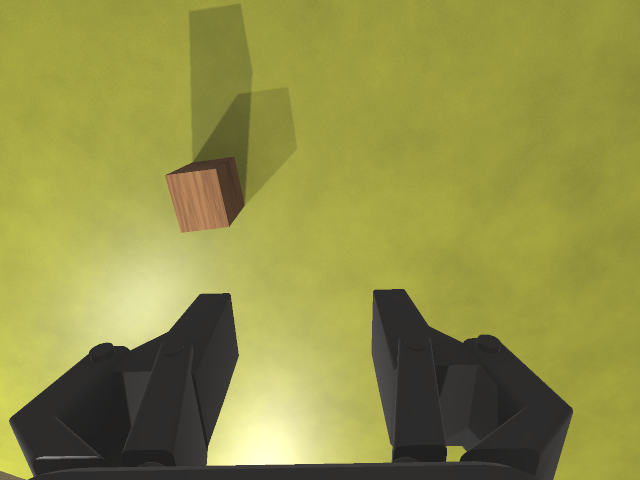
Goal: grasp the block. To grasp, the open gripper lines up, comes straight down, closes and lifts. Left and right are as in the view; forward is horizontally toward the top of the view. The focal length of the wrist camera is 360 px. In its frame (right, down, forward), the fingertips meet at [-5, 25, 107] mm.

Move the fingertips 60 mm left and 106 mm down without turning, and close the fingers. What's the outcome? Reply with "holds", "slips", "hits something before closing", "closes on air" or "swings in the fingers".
holds
